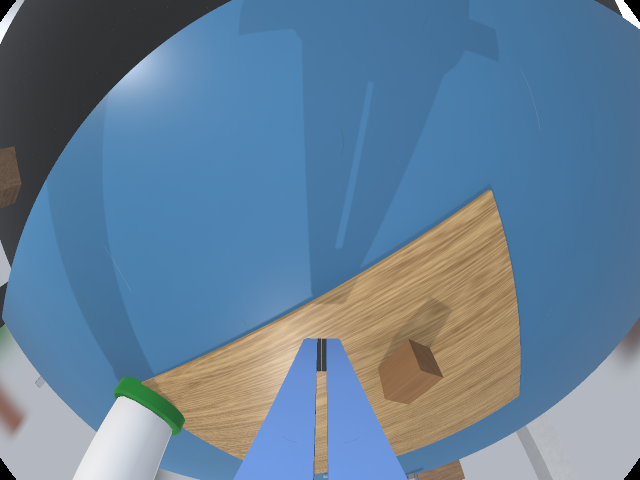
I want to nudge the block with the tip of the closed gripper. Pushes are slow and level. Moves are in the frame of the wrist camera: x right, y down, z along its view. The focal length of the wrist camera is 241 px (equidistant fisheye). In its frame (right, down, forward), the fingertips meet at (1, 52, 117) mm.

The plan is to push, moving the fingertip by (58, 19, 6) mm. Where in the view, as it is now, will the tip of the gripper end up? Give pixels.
(418, 358)

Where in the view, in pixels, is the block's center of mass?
(409, 372)

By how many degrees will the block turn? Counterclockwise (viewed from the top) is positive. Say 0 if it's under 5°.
-40
